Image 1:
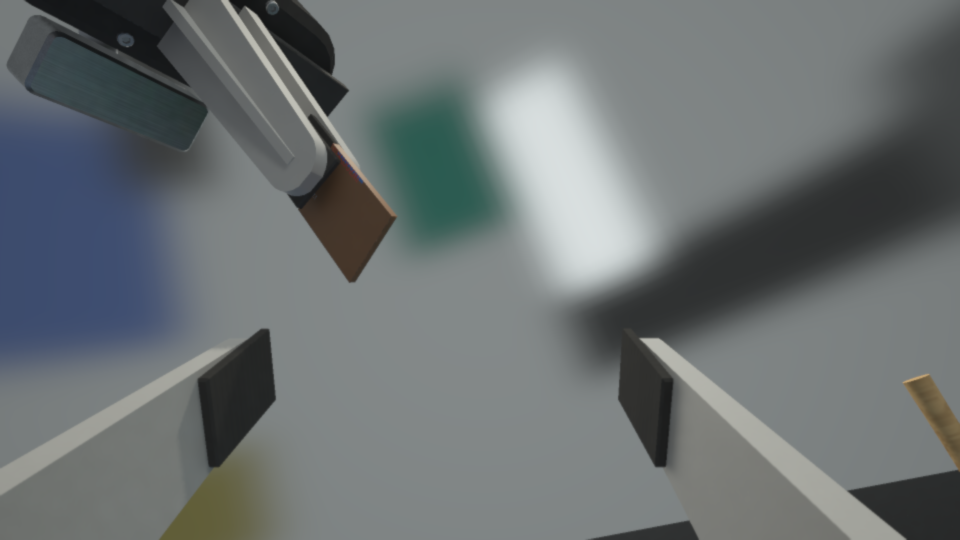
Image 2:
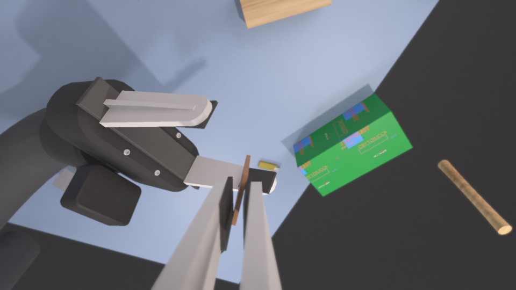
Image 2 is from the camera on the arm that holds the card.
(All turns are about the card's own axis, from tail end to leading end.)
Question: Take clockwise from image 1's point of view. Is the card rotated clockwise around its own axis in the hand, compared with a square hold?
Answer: No
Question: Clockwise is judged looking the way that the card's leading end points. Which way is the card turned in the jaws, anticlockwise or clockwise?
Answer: Clockwise
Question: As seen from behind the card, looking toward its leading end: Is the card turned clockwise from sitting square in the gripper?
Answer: Yes
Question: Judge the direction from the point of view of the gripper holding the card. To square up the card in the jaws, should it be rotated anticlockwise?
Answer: Yes
